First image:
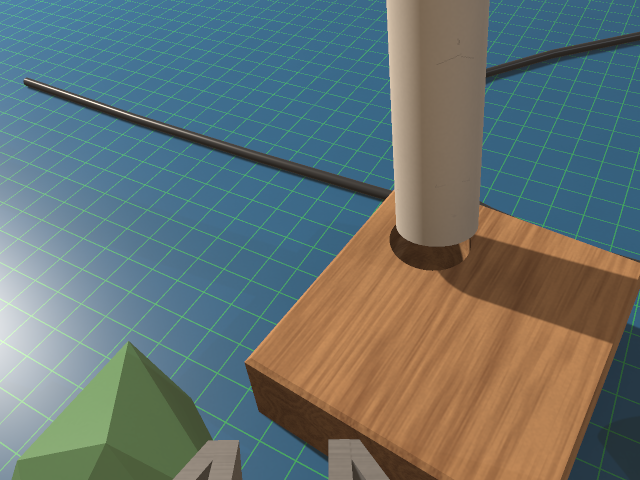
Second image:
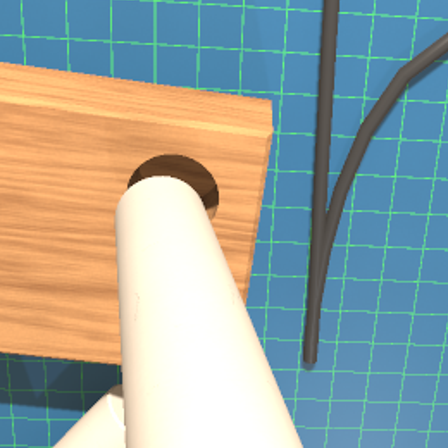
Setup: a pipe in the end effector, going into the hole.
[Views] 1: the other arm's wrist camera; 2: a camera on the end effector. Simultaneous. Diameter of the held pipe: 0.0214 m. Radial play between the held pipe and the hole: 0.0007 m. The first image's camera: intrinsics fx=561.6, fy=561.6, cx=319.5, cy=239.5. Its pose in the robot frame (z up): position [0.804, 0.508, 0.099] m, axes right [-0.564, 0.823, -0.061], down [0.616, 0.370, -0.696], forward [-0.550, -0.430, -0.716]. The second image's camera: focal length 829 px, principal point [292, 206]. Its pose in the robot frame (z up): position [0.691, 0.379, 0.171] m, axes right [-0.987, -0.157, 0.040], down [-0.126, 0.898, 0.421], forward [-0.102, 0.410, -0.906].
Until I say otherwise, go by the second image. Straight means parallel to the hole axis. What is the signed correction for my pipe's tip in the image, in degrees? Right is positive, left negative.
8°

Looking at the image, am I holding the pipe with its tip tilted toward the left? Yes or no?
Yes

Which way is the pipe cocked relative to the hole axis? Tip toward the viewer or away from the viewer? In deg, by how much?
Away, 11°

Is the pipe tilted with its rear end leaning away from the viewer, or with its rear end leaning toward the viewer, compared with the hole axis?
Toward

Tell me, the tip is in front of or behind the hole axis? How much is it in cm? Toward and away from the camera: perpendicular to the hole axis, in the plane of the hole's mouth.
Behind, 0.24 cm

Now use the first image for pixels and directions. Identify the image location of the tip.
[436, 224]

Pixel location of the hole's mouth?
[429, 240]

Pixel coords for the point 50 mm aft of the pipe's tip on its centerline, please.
[437, 30]

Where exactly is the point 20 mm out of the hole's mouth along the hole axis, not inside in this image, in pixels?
[436, 186]

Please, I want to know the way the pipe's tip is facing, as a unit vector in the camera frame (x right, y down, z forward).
[0.11, 0.83, 0.54]

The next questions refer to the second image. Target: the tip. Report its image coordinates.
[160, 219]

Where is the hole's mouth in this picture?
[172, 197]

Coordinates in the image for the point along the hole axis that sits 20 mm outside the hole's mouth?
[164, 233]

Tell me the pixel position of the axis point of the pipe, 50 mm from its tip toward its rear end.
[178, 301]

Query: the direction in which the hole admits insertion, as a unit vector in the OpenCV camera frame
[-0.04, -0.42, 0.91]

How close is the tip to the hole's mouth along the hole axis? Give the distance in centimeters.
0.90 cm

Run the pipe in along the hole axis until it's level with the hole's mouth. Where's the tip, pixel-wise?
[164, 204]

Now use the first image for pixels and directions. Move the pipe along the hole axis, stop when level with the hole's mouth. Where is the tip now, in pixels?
[433, 247]
